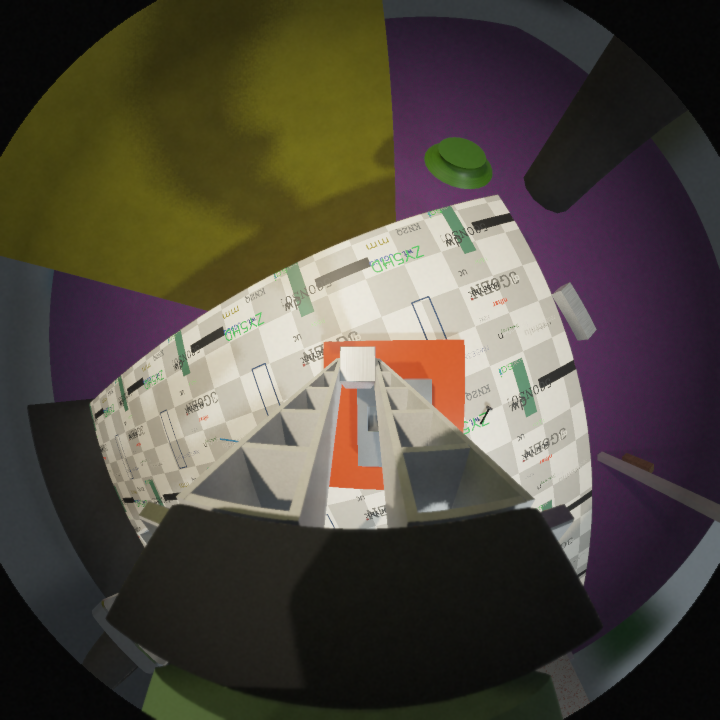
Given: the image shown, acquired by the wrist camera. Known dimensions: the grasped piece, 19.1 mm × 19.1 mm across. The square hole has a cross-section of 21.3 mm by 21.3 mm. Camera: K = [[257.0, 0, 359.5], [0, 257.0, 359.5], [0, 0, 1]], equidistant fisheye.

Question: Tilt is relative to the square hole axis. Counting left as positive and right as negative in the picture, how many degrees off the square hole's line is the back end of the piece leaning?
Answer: -7°
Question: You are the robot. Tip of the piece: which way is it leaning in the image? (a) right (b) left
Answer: b
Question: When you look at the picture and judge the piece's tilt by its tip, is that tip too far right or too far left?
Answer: The tip is too far left.
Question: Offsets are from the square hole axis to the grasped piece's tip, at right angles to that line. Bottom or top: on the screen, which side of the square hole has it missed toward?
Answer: top
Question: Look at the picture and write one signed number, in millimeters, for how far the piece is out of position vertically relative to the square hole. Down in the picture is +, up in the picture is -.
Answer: -37 mm
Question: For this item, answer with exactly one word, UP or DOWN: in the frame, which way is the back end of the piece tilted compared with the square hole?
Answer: UP
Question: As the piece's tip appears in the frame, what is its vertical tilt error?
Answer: Tip tilted down
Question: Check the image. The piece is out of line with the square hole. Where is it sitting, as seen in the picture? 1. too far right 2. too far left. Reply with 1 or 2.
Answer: 2
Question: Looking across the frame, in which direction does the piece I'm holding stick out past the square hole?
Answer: To the left.
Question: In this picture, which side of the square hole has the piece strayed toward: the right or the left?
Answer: It has strayed toward the left.
